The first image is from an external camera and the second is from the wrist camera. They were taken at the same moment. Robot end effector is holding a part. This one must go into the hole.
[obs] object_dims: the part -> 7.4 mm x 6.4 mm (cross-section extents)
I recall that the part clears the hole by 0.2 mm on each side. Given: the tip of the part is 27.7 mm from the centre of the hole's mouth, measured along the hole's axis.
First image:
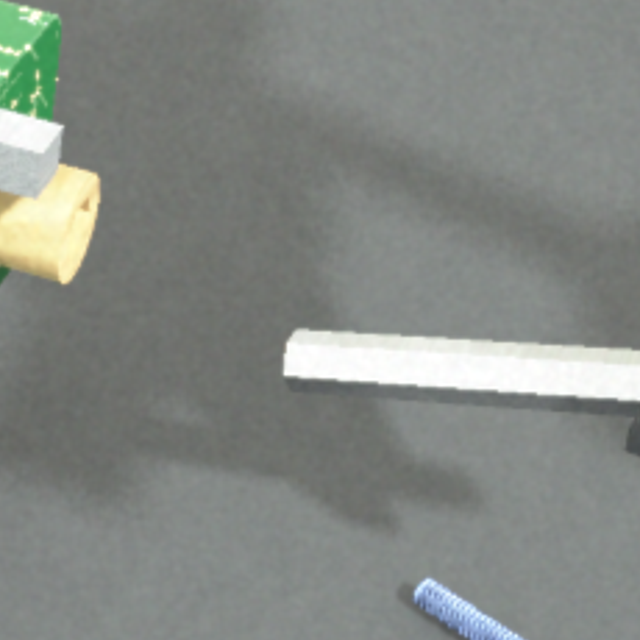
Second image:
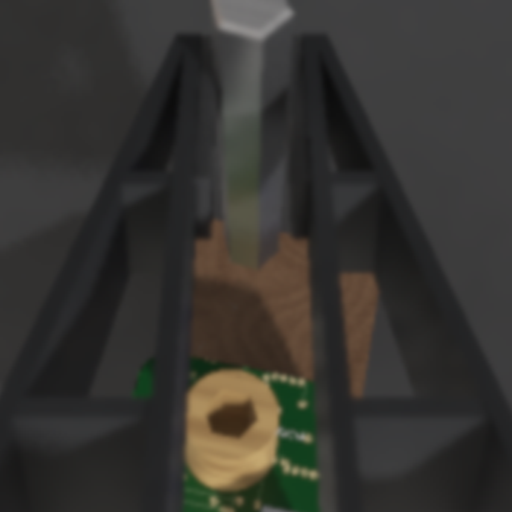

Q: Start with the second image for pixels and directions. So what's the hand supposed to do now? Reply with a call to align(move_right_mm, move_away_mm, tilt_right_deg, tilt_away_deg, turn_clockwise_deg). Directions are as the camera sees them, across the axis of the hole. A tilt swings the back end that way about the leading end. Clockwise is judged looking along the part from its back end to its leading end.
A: align(-1.8, -9.6, 1, 16, -5)
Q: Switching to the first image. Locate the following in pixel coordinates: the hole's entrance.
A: [79, 228]
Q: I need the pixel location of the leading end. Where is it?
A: [290, 360]
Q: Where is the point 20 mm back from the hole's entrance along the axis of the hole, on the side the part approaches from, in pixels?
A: [239, 274]
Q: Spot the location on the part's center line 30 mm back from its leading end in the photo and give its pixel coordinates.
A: [546, 377]
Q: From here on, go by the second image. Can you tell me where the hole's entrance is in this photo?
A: [230, 413]
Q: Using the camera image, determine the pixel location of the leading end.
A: [251, 244]
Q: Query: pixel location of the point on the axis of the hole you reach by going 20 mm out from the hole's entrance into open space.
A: [233, 339]
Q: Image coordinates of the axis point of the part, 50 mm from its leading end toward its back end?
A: [251, 68]
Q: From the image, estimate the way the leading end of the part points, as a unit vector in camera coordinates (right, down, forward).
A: [0.00, 0.49, 0.87]
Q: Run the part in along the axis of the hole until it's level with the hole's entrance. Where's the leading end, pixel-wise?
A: [245, 353]
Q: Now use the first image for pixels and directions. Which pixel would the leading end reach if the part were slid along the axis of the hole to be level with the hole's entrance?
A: [70, 295]
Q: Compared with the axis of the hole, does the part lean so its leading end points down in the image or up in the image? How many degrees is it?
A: Down, 12°
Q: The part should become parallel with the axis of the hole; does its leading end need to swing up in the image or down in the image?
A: Up
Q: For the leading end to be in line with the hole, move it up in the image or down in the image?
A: Up
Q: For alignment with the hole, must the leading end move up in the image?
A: Yes
